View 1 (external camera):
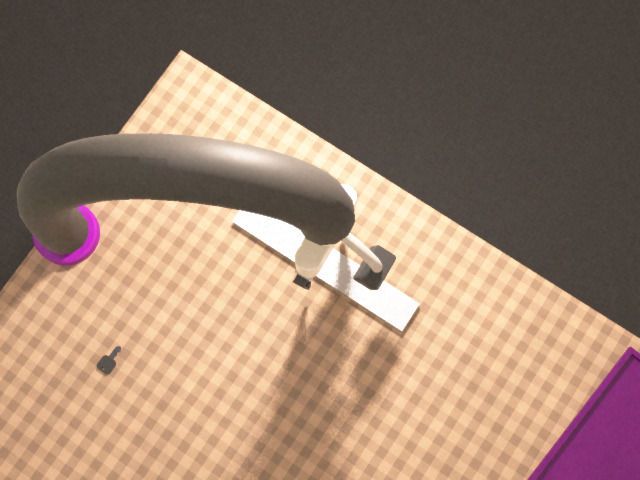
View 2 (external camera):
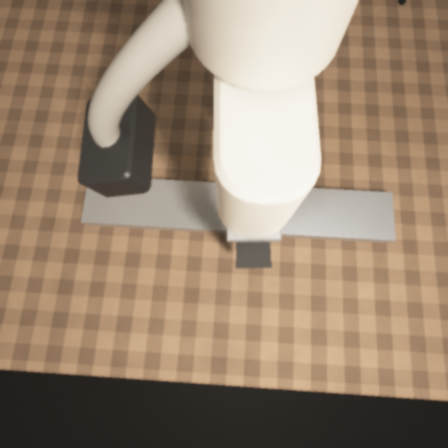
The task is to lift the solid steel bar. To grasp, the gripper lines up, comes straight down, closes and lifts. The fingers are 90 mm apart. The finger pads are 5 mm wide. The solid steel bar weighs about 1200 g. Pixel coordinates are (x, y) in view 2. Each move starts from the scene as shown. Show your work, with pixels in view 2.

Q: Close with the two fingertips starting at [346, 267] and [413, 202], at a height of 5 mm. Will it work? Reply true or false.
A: Way in: clear.
The fingers overlap it by 7 mm from their tips.
They meet a corner or a slope.
That's too steep for friction to hold.
Answer: false

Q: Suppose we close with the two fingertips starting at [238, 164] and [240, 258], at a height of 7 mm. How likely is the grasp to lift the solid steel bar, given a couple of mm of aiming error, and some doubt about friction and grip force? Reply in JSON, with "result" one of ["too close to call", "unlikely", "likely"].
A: Way in: clear.
The fingers overlap it by 6 mm from their tips.
Width at the pads: 44 mm
Once gripped, the pads press on it head-on.
Weight: about 1200 g
Center of mass: [238, 209], 2 mm horizontally from the middle of where it's gripped
The pads can hold that.
Answer: {"result": "likely"}
